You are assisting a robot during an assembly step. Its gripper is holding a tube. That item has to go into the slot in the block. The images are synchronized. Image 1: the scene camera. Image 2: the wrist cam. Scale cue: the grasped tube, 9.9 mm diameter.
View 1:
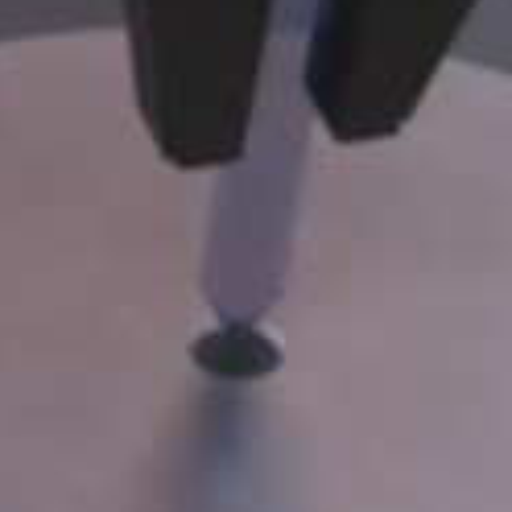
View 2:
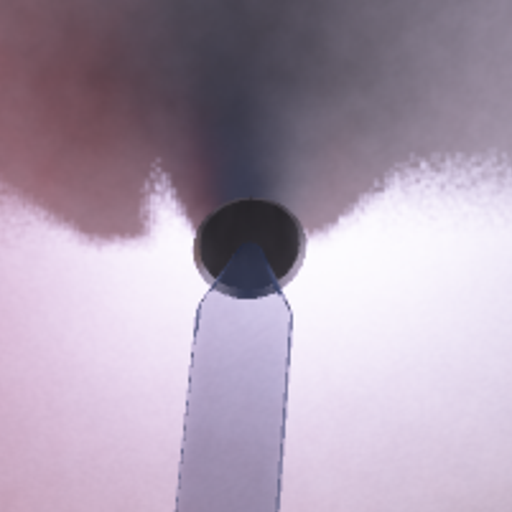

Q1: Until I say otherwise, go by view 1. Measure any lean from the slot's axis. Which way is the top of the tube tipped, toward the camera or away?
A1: toward
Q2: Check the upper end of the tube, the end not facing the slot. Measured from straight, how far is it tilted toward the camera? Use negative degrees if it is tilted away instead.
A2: 13°
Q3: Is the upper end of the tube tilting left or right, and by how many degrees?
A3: Right, 2 degrees
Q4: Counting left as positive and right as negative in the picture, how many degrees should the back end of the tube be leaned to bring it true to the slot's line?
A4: 2°
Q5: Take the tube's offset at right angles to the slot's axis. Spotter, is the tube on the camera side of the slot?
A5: No
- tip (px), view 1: (235, 329)
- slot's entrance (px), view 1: (236, 348)
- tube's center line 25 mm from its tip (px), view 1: (258, 183)
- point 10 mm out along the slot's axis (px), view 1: (244, 278)
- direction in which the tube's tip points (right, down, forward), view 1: [0.04, 0.57, 0.82]
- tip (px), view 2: (250, 251)
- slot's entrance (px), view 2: (249, 249)
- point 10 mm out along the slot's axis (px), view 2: (249, 306)
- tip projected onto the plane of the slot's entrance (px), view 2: (250, 240)
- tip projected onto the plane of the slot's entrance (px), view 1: (233, 343)
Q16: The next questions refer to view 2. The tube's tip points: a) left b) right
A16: b
